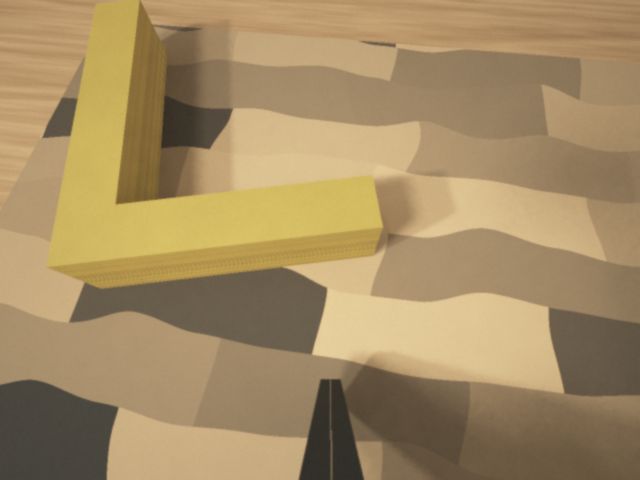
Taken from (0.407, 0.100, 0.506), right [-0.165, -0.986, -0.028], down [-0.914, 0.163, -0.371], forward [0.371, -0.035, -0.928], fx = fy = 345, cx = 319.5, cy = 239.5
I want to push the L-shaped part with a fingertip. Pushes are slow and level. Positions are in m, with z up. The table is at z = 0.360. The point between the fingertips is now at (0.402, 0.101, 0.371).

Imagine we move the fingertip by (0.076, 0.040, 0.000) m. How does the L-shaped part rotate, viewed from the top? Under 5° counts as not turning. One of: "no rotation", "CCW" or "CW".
no rotation

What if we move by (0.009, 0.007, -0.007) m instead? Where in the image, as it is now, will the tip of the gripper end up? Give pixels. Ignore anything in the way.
(307, 370)

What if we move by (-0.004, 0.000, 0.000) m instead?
(332, 404)

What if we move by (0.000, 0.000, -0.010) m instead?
(330, 392)

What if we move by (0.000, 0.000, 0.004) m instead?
(330, 393)

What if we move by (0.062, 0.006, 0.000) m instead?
(290, 238)

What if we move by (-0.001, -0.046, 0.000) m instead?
(457, 373)
